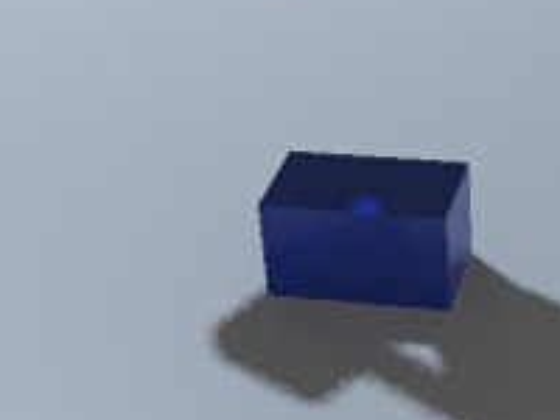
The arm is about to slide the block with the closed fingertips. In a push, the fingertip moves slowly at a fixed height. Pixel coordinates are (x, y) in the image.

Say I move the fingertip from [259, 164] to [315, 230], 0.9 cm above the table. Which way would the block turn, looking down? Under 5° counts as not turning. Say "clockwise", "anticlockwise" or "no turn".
anticlockwise
